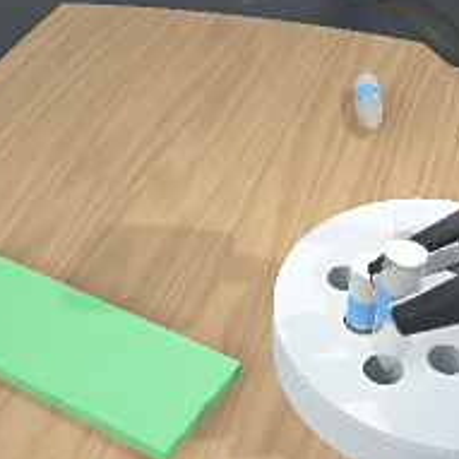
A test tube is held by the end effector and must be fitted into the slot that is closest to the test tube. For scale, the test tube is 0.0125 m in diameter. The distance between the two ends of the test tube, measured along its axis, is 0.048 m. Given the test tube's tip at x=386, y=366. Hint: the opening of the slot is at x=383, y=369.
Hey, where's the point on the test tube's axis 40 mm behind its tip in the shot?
x=403, y=273
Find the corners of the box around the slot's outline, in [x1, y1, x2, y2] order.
[362, 353, 404, 385]
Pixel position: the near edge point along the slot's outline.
x=380, y=384
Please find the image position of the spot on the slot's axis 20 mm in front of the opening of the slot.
x=390, y=327
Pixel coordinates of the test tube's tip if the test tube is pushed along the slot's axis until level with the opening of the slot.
x=386, y=369
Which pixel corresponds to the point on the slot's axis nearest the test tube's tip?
x=383, y=366
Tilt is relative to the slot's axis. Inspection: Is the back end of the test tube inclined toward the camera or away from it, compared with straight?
The back end is inclined 3° away from the camera.
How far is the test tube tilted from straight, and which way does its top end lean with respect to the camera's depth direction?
3 degrees, top end away from the camera
